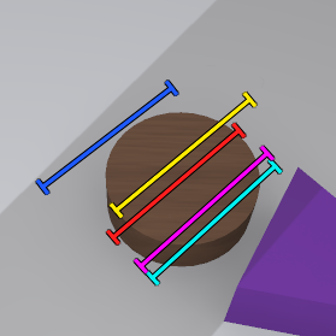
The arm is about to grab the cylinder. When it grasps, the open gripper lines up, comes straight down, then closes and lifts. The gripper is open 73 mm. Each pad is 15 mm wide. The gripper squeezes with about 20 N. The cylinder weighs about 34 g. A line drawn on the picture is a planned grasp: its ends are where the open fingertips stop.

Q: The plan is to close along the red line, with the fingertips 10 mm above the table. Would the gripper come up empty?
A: No.
